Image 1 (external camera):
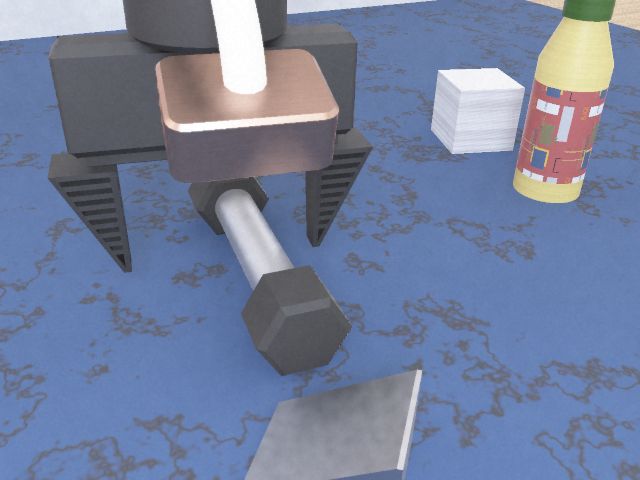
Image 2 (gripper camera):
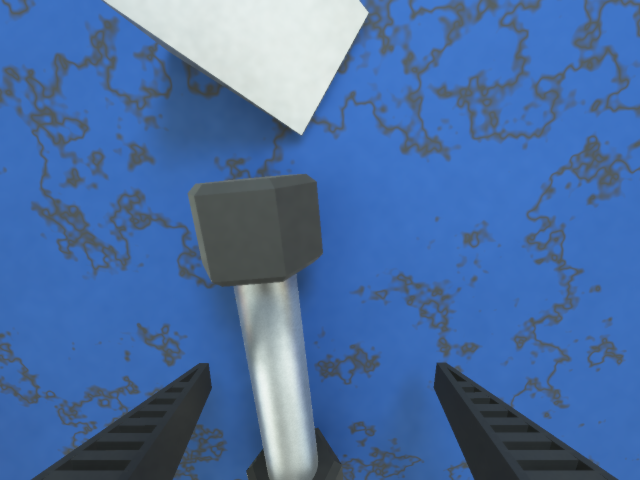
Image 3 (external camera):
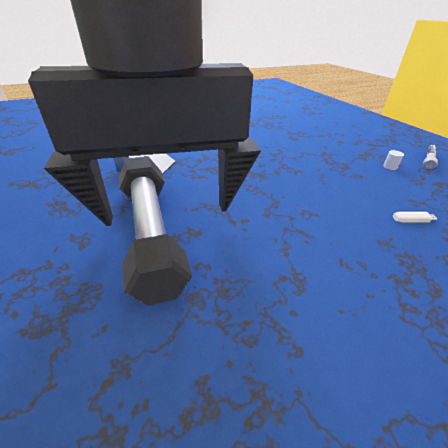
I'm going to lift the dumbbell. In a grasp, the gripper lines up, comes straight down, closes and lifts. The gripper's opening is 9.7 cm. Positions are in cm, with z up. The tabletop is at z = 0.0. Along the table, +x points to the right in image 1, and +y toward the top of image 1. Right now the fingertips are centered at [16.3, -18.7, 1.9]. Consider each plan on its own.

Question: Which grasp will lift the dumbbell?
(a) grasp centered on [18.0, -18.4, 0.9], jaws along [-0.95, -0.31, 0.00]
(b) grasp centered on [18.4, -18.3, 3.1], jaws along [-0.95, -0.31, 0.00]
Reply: (a)

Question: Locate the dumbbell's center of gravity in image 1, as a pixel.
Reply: [256, 247]

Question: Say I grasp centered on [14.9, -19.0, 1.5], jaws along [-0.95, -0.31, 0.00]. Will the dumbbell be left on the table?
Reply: No.

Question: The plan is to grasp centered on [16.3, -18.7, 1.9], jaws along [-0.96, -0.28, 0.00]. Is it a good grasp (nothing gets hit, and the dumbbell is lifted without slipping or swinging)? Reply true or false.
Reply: true
